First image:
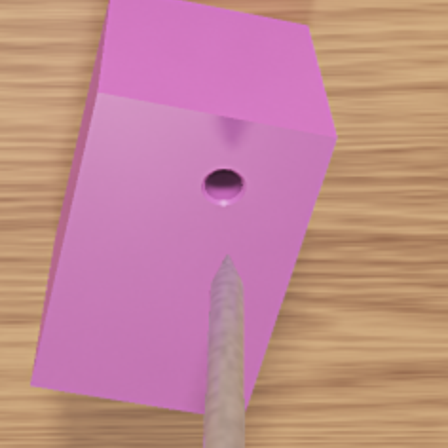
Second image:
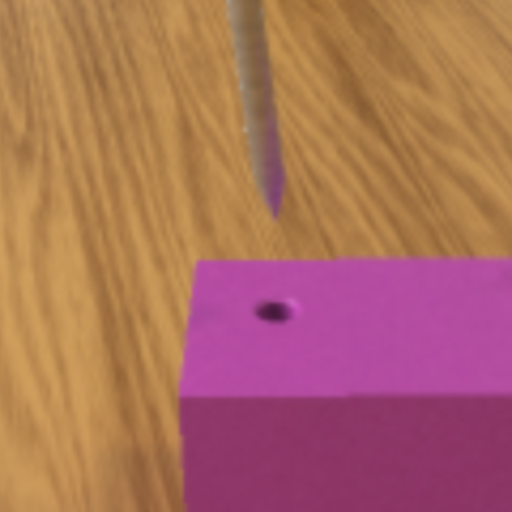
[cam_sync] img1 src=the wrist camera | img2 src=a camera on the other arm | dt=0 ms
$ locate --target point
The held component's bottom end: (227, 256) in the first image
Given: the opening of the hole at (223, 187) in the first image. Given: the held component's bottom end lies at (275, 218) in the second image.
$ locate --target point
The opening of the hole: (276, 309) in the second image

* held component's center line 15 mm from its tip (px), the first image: (226, 339)
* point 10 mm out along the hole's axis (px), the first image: (227, 236)
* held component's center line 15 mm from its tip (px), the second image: (260, 114)
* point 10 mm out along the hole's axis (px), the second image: (275, 242)
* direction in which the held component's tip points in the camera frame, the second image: [0.08, 0.82, 0.57]
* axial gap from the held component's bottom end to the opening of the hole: 13.5 mm
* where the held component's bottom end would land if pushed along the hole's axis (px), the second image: (278, 309)
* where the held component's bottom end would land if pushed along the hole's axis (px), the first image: (222, 187)

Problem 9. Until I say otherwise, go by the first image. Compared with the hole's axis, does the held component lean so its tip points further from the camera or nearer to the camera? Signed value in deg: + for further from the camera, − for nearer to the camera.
7

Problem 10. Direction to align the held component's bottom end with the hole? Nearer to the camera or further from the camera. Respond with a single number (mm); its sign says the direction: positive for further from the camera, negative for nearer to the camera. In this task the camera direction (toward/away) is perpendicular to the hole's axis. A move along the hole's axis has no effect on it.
-0.1

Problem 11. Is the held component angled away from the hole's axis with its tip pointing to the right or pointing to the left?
right

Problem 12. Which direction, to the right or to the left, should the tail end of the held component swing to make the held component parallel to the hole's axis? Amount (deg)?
right, 3°
